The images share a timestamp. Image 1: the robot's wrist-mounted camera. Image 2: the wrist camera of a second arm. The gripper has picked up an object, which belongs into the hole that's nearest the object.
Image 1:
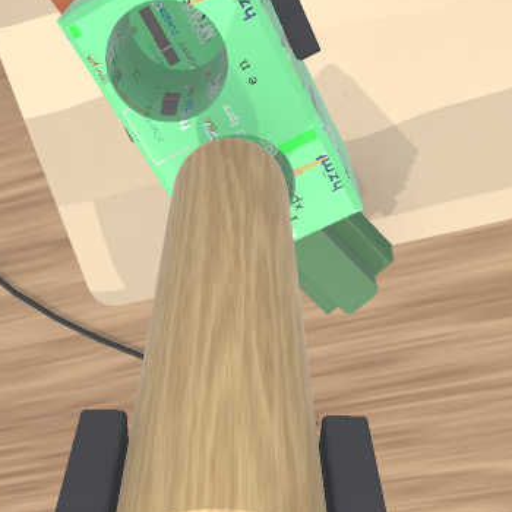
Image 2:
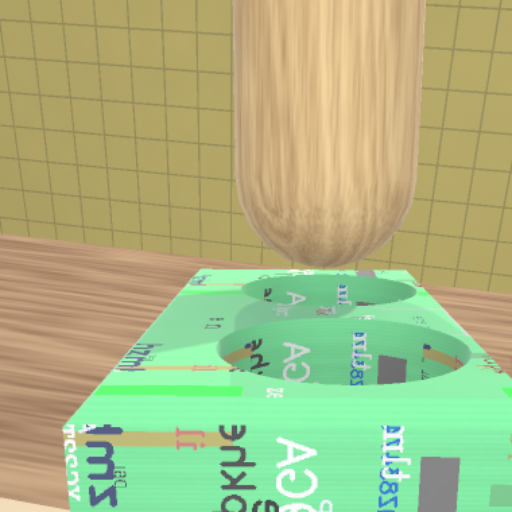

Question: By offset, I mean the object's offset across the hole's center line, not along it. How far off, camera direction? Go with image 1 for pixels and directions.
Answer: 7.2 mm too close to the camera.
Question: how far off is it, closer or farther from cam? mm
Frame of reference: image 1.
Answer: closer, 7.2 mm
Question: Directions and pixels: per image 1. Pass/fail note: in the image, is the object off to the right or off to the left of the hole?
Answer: Off to the left
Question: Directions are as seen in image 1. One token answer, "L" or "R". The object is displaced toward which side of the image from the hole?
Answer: L
